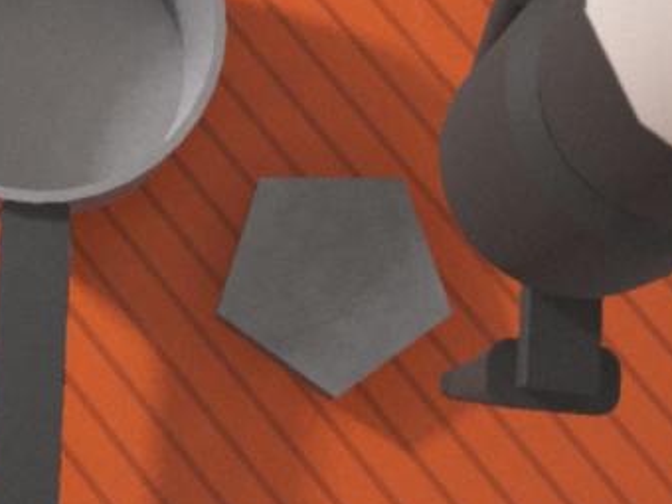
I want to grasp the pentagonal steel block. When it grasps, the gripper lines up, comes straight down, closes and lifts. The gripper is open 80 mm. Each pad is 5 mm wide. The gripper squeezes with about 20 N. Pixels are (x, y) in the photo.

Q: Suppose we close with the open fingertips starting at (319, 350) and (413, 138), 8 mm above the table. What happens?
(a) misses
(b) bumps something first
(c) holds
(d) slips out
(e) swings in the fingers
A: b
